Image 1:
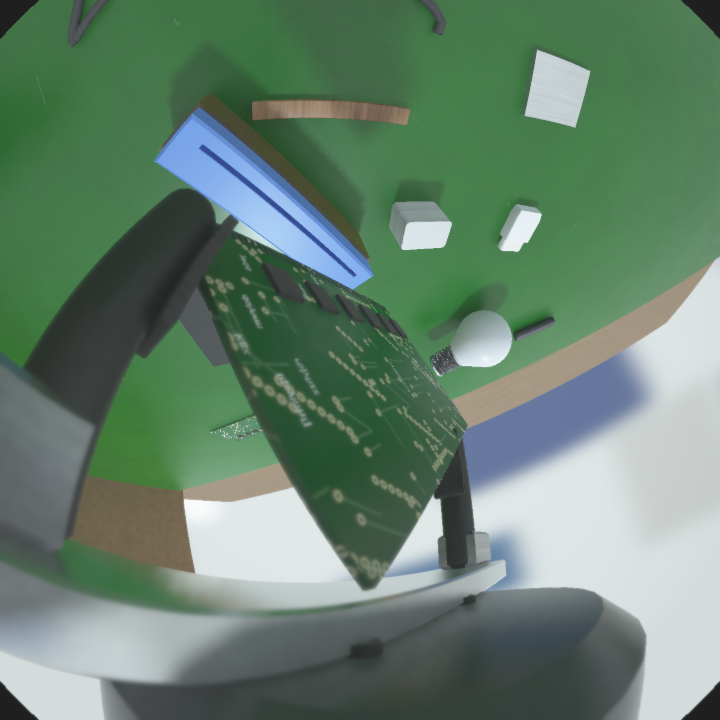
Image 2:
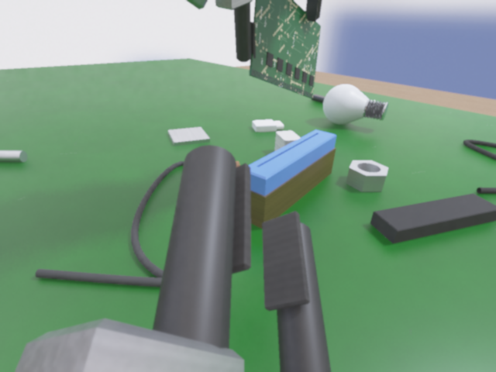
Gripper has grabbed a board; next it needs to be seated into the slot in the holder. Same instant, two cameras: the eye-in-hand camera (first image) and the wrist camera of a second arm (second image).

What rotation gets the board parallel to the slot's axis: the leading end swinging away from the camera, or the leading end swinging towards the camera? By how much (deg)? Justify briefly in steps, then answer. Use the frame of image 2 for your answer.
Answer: If it were straight, the board would be seen about 79° from end-on
It's seen about 99° from end-on
Its back end leans 99 - 79 = 20° away from the camera, so its leading end points towards the camera
So: away, 20°
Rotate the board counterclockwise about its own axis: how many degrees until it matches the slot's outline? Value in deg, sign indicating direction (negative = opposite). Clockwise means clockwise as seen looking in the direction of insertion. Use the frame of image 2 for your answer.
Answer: -1
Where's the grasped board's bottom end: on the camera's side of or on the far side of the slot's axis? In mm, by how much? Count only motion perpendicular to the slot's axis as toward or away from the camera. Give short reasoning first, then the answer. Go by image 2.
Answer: Image 2: leading end at (286, 89), slot at (291, 147)
Image 1: leading end at (324, 277), slot at (291, 219)
Let g be the gap along the axis, d the offset away from image 2's camera, and s the offset to the right in image 2
s ≈ -9.1 mm
In image 2 it looks 43.7 mm out along the axis: 0.93 g + 0.36 d + 0.01 s = 43.7
In image 1 it looks 6.3 mm across the axis (right is positive): 0.89 d - 0.46 s = 6.3
Solving: g = 46.2 mm, d = 2.4 mm
So: far side, 2.4 mm
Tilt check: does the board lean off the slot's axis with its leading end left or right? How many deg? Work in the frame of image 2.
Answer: 0°
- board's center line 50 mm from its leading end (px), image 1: (424, 425)
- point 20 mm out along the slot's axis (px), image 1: (296, 247)
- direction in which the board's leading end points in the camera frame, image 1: [-0.53, -0.80, 0.28]
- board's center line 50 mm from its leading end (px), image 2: (293, 18)
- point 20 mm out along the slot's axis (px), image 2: (294, 124)
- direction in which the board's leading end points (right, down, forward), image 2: [-0.08, 0.98, 0.17]
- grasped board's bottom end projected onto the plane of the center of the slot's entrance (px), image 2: (281, 145)
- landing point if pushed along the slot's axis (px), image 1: (304, 202)
